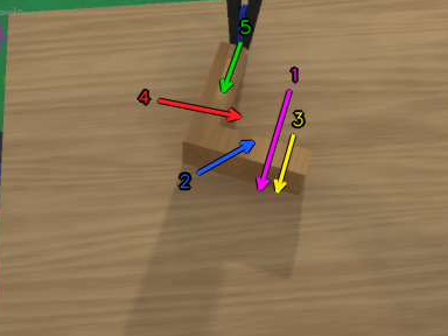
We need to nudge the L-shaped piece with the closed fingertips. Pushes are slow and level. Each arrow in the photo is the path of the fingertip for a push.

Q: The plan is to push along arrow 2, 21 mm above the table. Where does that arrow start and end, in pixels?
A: From (198, 172) to (252, 142)

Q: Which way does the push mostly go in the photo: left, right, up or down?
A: right

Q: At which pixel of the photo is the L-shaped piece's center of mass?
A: (233, 127)

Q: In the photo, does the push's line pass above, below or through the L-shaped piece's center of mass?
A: Below it

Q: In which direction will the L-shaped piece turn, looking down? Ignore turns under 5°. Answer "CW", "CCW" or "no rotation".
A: CCW
